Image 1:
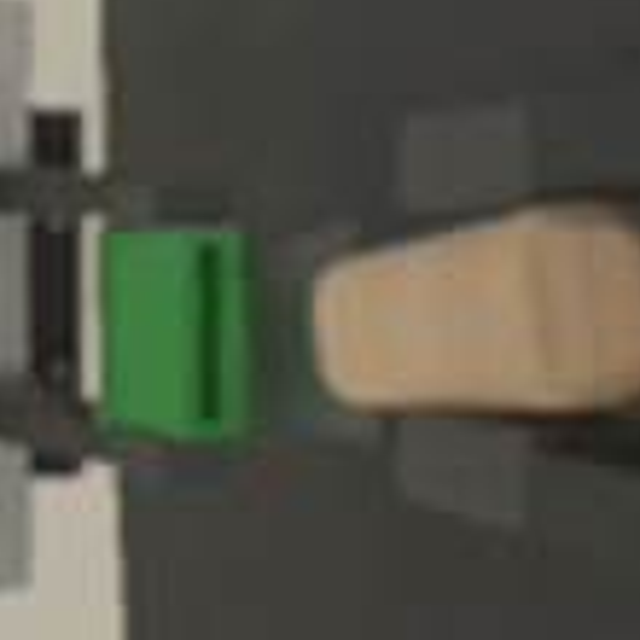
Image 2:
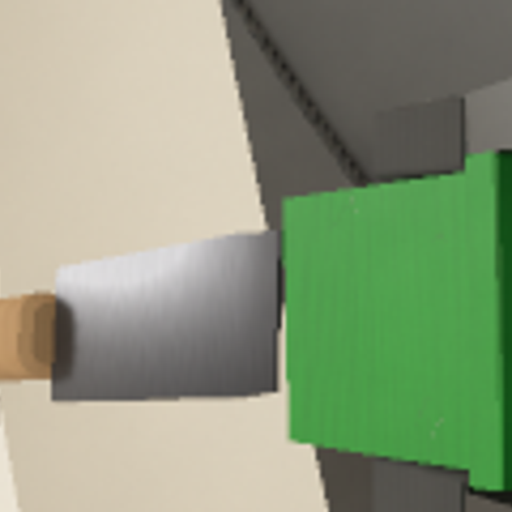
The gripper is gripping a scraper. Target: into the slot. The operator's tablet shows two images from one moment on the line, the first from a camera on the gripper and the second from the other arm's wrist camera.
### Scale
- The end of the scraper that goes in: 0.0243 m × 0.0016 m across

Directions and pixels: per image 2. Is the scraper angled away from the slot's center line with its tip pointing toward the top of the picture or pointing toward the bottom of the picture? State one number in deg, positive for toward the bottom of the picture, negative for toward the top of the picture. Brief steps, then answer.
Tip at (278, 311)
50 mm back along its center line: (97, 330)
If it were straight, that would be at (136, 311)
The difference has a component of 19.7 px toward the bottom of the picture
At about 5.77 px/mm, that's 19.7 / 5.77 = 3.4 mm
Its tail end leans asin(3.4 / 50) = 4° that way, so its tip points toward the top of the picture
So: -4
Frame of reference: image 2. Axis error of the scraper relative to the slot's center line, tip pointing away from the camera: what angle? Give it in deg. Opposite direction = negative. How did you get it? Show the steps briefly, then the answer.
Tip at (278, 311)
50 mm back along its center line: (97, 330)
If it were straight, that would be at (136, 311)
The difference has a component of 40.7 px nearer to the camera
At about 5.28 px/mm, that's 40.7 / 5.28 = 7.7 mm
Its tail end leans asin(7.7 / 50) = 9° that way, so its tip points further from the camera
So: +9
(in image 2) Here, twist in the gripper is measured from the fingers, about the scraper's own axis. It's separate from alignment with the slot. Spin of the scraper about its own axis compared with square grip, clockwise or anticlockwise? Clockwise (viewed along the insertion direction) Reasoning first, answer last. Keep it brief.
Across its tip, its midline runs from (276, 390) to (281, 232)
Square in the fingers, that would run from (284, 390) to (274, 231)
So it's rolled about 7° anticlockwise
So: anticlockwise
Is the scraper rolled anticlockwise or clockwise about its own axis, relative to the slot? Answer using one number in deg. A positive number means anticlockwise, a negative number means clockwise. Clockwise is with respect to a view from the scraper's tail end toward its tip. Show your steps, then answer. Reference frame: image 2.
Across its tip, its midline runs from (276, 390) to (281, 232)
Matched to the slot, that would run from (283, 390) to (274, 231)
So it's rolled about 6° anticlockwise
So: +6
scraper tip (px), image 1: (253, 343)
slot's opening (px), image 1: (212, 333)
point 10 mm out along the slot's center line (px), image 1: (235, 335)
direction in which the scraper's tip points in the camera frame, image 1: [-0.29, 0.08, 0.95]
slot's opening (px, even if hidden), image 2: (314, 319)
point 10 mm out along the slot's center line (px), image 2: (277, 319)
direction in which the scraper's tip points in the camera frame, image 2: [0.69, -0.10, -0.72]
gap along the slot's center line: 12.5 mm
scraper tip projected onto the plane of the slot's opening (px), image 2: (326, 310)
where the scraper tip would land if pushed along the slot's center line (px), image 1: (224, 340)
